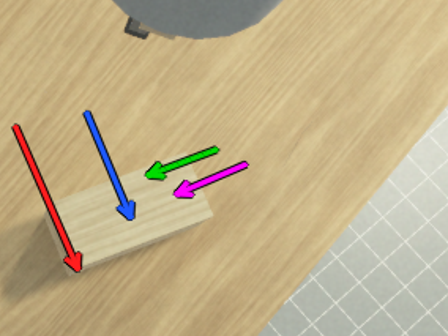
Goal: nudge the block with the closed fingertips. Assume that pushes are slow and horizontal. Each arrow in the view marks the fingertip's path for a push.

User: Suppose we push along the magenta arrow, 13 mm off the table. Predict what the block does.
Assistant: It slides along with almost no turn.
